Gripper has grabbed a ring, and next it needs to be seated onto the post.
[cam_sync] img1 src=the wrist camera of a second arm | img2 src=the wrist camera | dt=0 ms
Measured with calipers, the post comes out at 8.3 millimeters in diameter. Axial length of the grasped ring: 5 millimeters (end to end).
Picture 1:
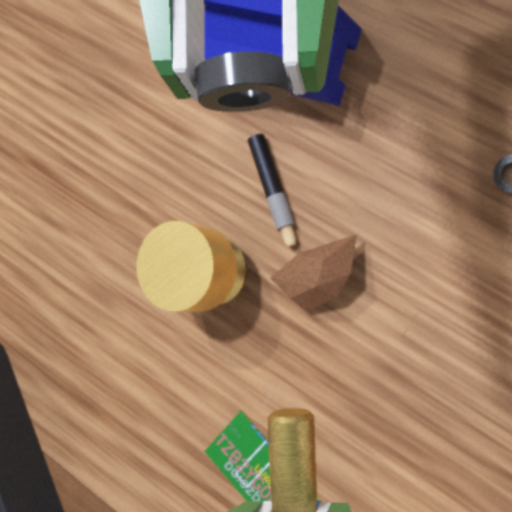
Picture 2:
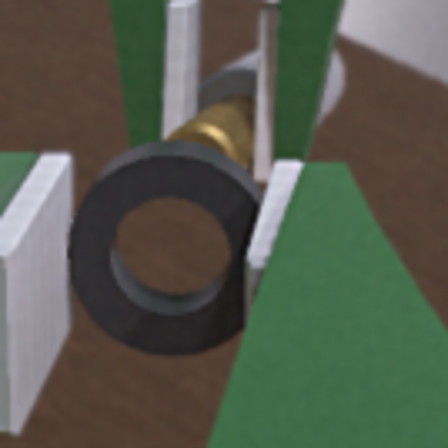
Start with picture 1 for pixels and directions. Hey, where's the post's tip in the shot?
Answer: [290, 412]
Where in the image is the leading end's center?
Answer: [244, 99]
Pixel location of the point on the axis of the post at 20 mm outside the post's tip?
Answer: [286, 299]
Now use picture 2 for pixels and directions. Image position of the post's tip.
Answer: [196, 163]
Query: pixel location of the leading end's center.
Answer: [175, 237]
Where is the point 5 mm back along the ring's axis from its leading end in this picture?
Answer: [170, 256]
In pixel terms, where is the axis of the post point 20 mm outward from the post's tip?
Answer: [167, 187]
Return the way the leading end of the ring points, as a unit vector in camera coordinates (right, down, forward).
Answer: [0.08, -0.08, 0.99]
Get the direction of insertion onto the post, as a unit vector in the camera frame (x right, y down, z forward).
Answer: [0.15, 0.05, 0.99]
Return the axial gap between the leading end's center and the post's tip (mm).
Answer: 53.1
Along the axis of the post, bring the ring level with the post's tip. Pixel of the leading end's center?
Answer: [249, 160]
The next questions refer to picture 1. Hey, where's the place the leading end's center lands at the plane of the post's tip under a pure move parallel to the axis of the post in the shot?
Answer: [259, 413]
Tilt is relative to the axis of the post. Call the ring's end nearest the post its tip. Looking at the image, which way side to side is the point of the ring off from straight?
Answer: Right
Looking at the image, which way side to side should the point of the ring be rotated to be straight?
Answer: Left
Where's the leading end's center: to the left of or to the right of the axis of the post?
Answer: Left
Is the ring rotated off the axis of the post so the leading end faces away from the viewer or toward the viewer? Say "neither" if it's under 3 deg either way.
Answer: Toward
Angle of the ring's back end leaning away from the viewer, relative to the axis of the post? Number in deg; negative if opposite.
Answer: 8.2
